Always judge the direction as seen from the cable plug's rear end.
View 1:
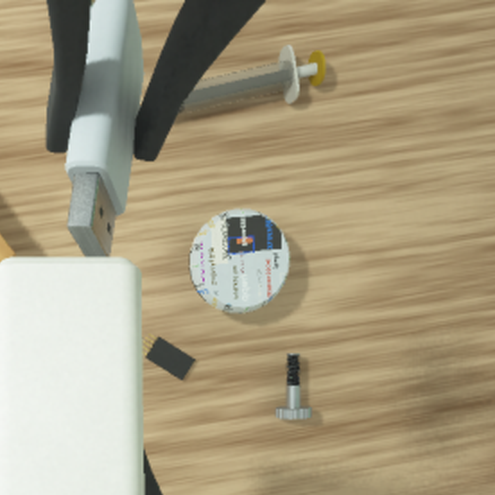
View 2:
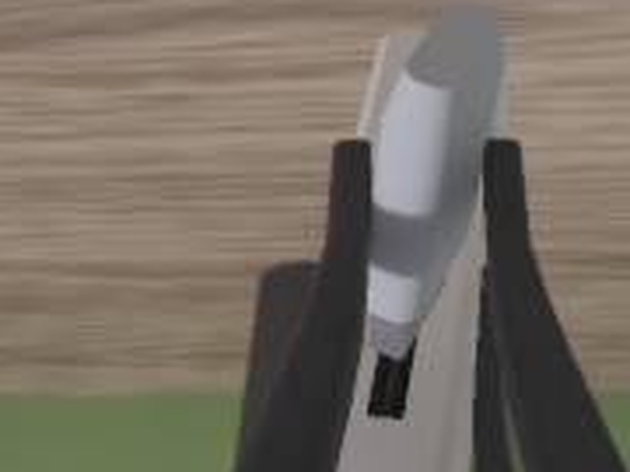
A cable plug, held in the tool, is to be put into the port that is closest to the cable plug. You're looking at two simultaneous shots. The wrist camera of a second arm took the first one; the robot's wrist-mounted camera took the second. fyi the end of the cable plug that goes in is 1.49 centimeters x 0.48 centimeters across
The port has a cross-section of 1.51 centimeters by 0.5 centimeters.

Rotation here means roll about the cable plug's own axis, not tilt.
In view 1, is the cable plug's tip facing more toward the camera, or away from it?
Toward
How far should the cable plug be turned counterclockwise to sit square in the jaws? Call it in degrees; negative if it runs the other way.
24
